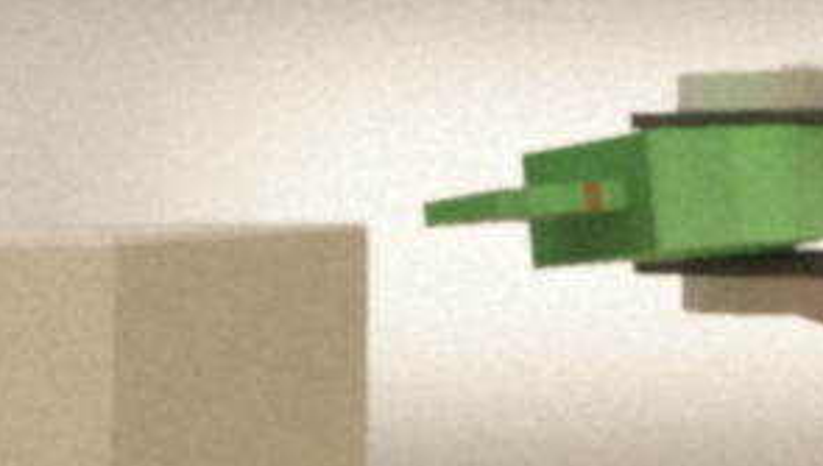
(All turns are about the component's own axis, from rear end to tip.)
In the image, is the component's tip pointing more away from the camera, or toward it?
toward

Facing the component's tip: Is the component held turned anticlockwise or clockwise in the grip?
anticlockwise

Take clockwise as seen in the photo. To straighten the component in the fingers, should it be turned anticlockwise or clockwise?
clockwise
